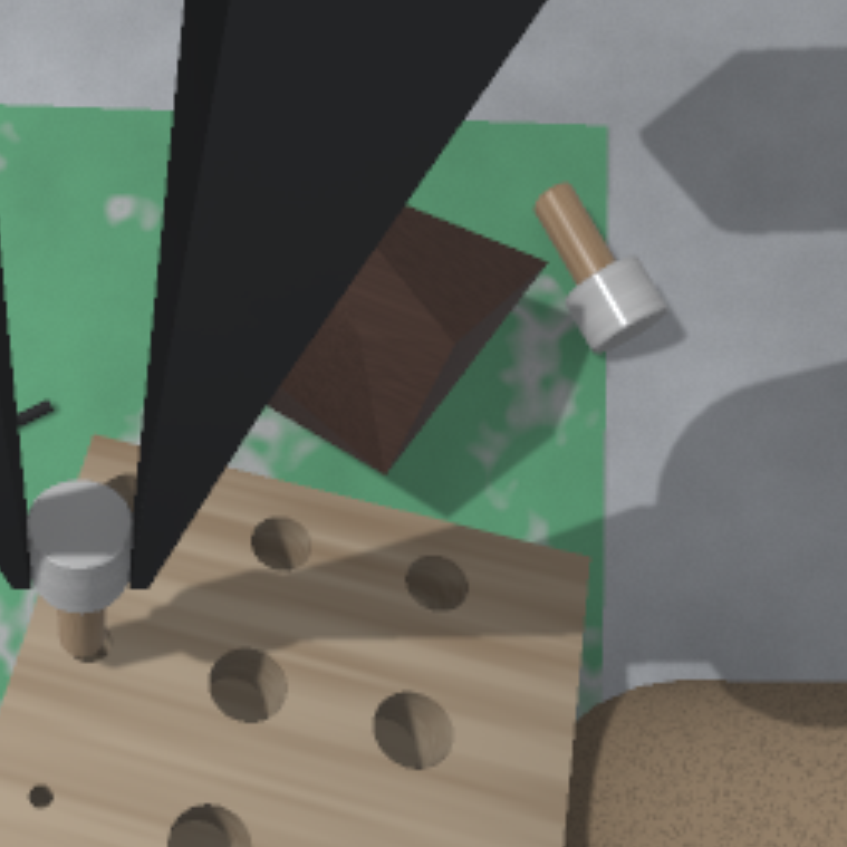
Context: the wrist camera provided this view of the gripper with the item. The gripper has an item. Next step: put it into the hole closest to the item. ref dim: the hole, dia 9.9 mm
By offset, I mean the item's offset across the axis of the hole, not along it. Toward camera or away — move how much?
2 mm away from the camera.
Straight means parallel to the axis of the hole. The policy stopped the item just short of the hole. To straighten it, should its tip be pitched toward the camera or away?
Its tip should be pitched away from the camera.
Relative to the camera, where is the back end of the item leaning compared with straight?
Away from the camera
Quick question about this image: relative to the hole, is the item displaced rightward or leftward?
It's displaced leftward.
